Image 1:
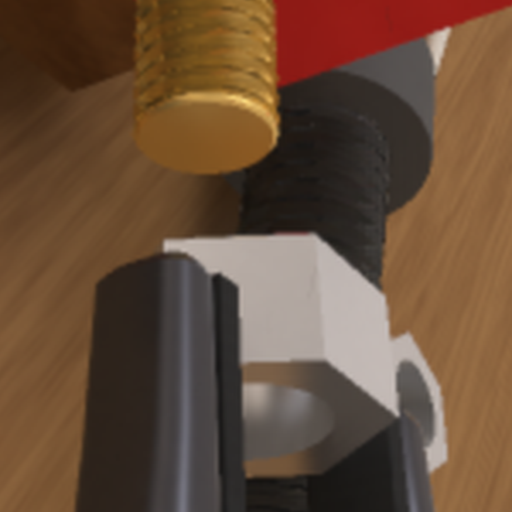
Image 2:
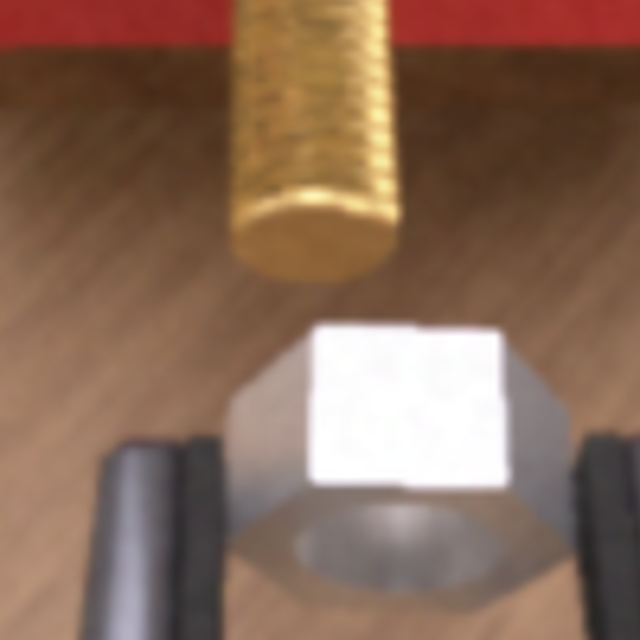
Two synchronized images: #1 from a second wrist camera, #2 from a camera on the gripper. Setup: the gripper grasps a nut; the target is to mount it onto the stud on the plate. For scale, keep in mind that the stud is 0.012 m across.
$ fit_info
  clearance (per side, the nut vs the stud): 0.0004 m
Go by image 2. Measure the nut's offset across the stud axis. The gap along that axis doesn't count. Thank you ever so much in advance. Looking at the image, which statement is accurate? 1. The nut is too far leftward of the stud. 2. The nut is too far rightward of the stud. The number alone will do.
2

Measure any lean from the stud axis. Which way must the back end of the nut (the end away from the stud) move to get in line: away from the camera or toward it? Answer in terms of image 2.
Away from the camera

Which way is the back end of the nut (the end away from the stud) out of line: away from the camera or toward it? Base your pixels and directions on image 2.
Toward it

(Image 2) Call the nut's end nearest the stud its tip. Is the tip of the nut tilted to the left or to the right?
The tip is tilted to the right.

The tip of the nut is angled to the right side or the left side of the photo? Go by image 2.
It is angled to the right side.

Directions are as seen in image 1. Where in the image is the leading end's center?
(242, 299)

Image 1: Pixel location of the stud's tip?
(206, 139)

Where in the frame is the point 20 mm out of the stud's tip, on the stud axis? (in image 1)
(207, 377)

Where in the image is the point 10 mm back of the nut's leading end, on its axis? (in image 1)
(247, 421)

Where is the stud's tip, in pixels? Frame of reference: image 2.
(315, 244)

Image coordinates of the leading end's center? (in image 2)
(399, 401)

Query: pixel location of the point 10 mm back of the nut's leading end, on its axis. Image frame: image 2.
(400, 547)

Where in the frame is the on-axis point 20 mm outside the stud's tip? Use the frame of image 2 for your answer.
(320, 523)

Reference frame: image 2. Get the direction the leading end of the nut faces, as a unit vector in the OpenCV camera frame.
[0.02, -0.76, 0.65]

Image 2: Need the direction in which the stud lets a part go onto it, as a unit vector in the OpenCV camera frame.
[-0.02, -0.79, 0.61]

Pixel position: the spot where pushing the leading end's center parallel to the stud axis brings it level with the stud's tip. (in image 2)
(391, 244)

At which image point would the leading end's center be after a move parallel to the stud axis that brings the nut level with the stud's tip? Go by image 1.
(239, 168)
